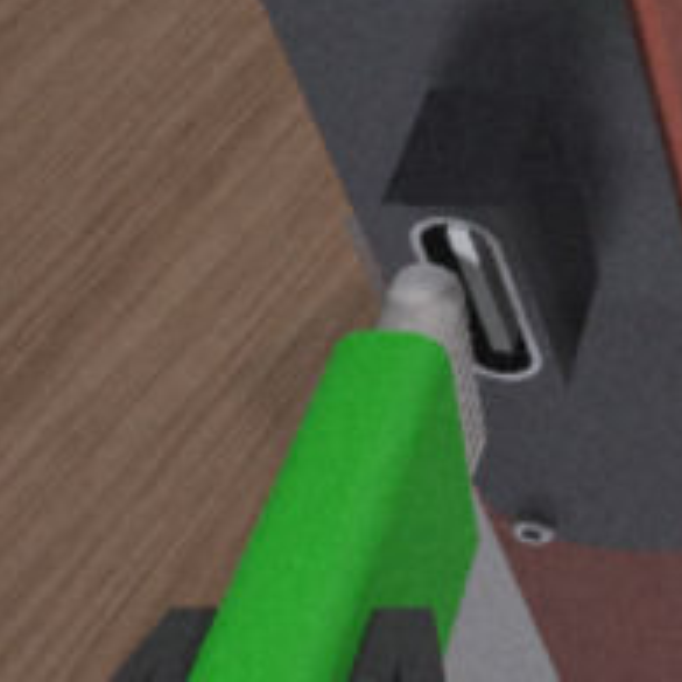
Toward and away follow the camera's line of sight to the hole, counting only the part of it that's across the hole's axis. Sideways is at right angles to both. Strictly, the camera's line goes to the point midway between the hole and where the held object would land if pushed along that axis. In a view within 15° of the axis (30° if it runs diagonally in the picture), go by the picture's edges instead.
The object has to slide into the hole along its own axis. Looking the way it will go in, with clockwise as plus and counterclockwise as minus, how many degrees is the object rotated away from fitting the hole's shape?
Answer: +3°

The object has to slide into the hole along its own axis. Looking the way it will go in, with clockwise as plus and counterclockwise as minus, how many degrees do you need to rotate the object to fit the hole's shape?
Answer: -3°

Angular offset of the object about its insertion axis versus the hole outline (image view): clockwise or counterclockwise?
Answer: clockwise

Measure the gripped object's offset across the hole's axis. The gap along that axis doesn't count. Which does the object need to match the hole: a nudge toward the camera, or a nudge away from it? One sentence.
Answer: It needs a nudge toward the camera.

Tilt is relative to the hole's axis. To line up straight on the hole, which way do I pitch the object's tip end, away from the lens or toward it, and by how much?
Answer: Toward the lens, 13°

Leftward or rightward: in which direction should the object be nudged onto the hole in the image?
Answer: Rightward
